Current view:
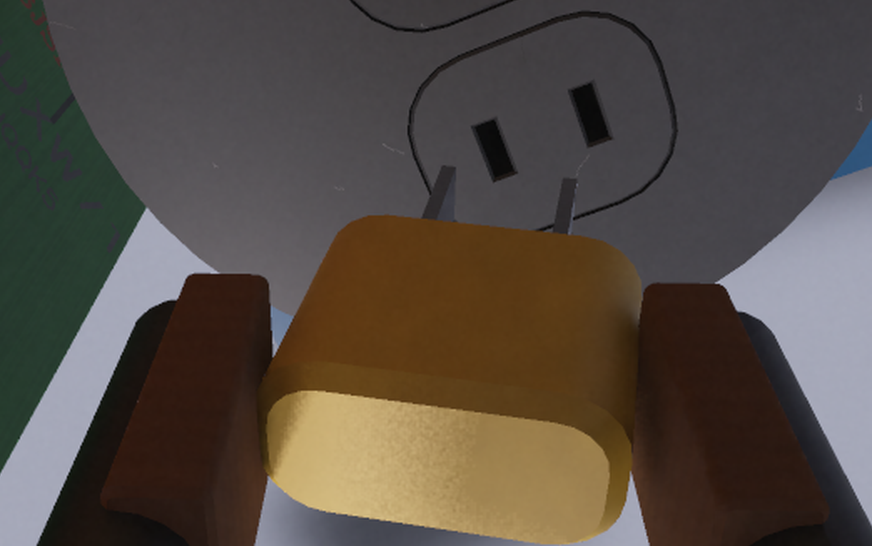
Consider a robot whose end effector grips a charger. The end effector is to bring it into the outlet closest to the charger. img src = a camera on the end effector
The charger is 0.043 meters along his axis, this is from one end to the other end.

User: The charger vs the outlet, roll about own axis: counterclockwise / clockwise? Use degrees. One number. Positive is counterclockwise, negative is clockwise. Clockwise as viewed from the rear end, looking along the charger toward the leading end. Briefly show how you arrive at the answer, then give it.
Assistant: Across its leading end, its midline runs from [441, 190] to [574, 204]
Matched to the outlet, that would run from [446, 213] to [572, 180]
So it's rolled about 23° clockwise
Answer: -23

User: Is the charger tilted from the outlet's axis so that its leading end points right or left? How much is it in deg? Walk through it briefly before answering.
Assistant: Leading end at [507, 197]
30 mm back along its center line: [461, 365]
If it were straight, that would be at [529, 348]
The difference has a component of 70.7 px left
At about 11.97 px/mm, that's 70.7 / 11.97 = 5.9 mm
Its rear end leans asin(5.9 / 30) = 11° that way, so its leading end points right
Answer: right, 11°

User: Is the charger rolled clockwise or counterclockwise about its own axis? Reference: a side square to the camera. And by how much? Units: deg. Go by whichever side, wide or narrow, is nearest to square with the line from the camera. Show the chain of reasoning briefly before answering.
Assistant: Across its leading end, its midline runs from [441, 190] to [574, 204]
Square to the camera, that would run from [443, 179] to [572, 214]
So it's rolled about 10° counterclockwise
Answer: counterclockwise, 10°

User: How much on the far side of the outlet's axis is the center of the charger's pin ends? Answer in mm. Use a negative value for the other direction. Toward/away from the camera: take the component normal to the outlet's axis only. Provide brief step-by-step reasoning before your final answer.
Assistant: Leading end at [507, 197], outlet at [542, 132]
Gap along the axis ≈ 23.8 mm
Pushed straight in, it lands at [496, 117]
Its miss has a component of 24.3 px towards the camera
Scale that way ≈ 7.56 px/mm
Offset = 24.3 / 7.56 = 3.2 mm
Answer: -3.2

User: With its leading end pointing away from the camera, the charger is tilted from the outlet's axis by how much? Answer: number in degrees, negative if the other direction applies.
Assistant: -2

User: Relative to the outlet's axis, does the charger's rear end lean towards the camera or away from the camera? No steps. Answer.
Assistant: away
